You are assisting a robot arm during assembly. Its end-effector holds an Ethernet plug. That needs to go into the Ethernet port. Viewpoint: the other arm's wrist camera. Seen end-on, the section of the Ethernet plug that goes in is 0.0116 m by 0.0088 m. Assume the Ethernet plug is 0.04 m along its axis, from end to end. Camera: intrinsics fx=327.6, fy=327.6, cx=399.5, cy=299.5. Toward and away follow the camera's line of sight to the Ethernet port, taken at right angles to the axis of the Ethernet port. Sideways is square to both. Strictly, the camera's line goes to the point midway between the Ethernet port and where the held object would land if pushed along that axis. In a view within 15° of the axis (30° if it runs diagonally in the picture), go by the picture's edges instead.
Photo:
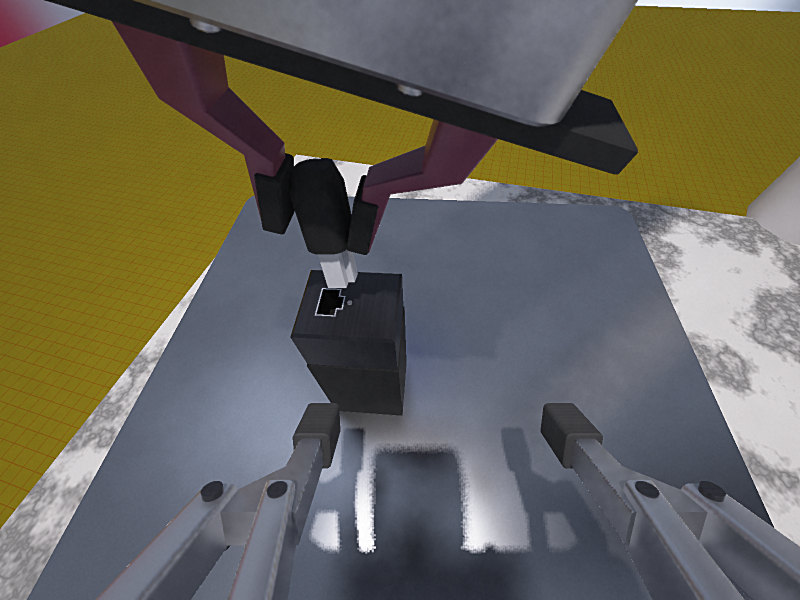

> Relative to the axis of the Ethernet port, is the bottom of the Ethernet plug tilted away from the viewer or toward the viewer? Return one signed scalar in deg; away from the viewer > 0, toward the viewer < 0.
-15.0
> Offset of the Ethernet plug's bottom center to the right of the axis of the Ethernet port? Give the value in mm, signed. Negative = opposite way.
7.4
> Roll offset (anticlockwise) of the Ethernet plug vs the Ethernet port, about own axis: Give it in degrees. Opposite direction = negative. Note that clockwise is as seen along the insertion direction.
-2.0
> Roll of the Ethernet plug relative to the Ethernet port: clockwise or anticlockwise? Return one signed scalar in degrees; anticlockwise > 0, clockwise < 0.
-2.0
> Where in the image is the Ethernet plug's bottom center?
x=341, y=278
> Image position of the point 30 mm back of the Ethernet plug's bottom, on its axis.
x=320, y=198
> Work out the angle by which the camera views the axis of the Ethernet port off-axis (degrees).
36.9°
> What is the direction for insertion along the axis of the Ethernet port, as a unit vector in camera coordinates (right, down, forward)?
[0.03, 0.57, 0.82]
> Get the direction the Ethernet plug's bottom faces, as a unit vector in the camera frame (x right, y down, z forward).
[0.10, 0.76, 0.65]
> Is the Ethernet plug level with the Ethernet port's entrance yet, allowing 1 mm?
no
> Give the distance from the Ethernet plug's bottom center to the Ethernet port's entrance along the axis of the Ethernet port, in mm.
13.0 mm
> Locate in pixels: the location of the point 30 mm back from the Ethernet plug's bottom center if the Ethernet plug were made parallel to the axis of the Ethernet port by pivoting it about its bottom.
x=323, y=212
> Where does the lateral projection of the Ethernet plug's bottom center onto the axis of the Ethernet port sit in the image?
x=320, y=281
